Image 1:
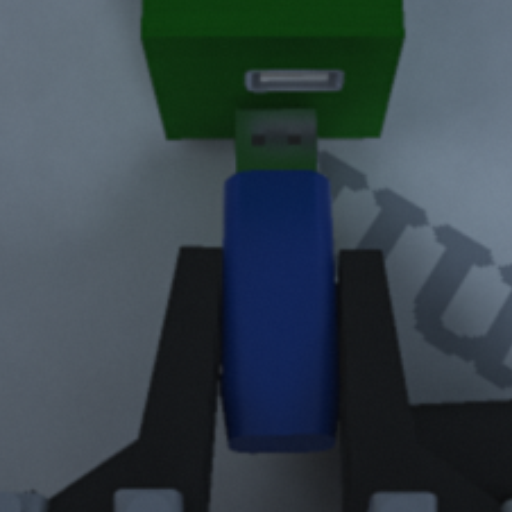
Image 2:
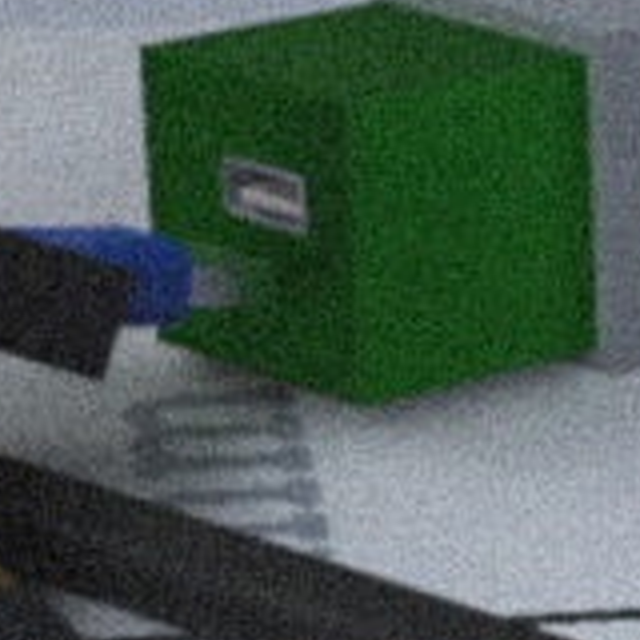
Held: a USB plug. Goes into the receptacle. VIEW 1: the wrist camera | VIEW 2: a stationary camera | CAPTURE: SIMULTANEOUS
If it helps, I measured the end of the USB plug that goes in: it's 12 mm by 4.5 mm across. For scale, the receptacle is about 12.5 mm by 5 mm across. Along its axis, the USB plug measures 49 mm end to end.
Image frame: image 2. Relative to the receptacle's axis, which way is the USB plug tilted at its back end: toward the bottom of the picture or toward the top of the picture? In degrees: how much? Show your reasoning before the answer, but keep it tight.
Tip at (242, 273)
10 mm back along its center line: (164, 275)
If it were straight, that would be at (164, 290)
The difference has a component of 15.0 px toward the top of the picture
At about 9.61 px/mm, that's 15.0 / 9.61 = 1.6 mm
Its back end leans asin(1.6 / 10) = 9° that way, so its tip points toward the bottom of the picture
Answer: Up, 9°
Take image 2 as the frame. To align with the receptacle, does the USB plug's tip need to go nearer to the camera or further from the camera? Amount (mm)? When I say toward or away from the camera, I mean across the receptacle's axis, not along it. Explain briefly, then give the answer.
Image 2: tip at (242, 273), receptacle at (264, 194)
Image 1: tip at (275, 116), receptacle at (294, 80)
Let g be the gap along the axis, d the offset away from image 2's camera, and s the offset downward in image 2
s ≈ 7.6 mm
In image 2 it looks 4.2 mm out along the axis: 0.81 g + 0.58 d = 4.2
In image 1 it looks -2.9 mm across the axis (right is positive): -0.96 d + 0.29 s = -2.9
Solving: g = 1.4 mm, d = 5.3 mm
Answer: Nearer, 5.3 mm
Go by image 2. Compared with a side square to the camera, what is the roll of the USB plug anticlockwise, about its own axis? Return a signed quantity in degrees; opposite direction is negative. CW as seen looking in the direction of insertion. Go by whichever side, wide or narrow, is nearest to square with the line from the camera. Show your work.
Across its tip, its midline runs from (240, 294) to (243, 252)
Square to the camera, that would run from (243, 294) to (240, 252)
So it's rolled about 12° clockwise
Answer: -12
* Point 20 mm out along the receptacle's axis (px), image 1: (296, 213)
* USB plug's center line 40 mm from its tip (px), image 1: (280, 373)
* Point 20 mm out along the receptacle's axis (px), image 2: (106, 228)
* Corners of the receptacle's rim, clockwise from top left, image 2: (225, 160), (300, 182), (302, 229), (228, 206)
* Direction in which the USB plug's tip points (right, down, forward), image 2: [0.62, -0.11, 0.78]
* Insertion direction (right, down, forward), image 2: [0.64, -0.26, 0.72]
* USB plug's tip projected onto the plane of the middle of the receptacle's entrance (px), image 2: (252, 270)
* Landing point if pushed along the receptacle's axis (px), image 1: (275, 108)
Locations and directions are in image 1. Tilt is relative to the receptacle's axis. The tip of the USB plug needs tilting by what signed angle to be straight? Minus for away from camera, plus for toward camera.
+10°
